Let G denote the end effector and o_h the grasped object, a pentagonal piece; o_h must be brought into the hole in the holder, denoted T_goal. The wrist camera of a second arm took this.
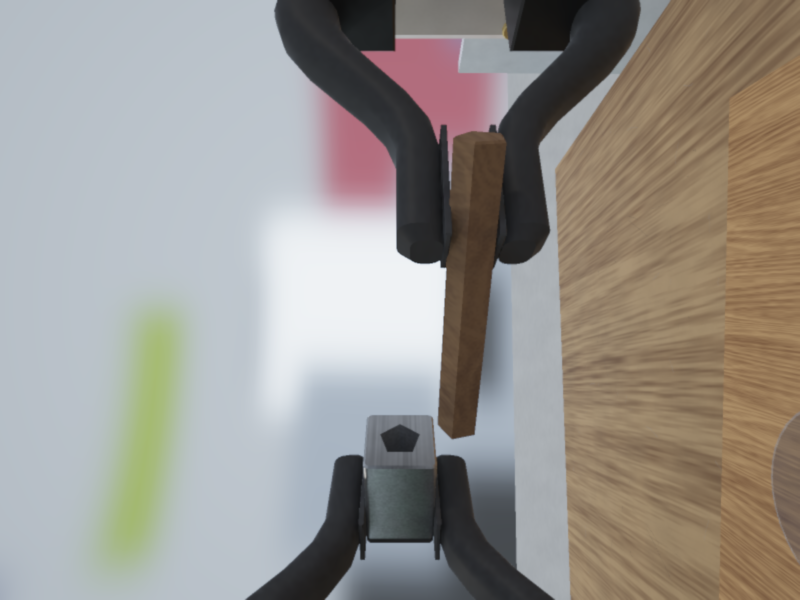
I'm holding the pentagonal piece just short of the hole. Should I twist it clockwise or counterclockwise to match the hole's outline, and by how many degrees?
Clockwise, 15 degrees.
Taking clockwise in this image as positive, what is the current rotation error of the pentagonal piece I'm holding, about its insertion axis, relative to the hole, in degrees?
-15°
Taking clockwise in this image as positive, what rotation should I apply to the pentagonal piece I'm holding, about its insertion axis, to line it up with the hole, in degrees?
+15°
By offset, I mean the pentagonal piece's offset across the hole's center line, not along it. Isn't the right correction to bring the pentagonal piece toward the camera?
No
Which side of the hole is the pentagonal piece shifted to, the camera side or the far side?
The camera side, 2.2 mm.
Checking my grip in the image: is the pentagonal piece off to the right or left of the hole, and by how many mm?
Right, 11.4 mm
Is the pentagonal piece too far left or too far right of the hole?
right
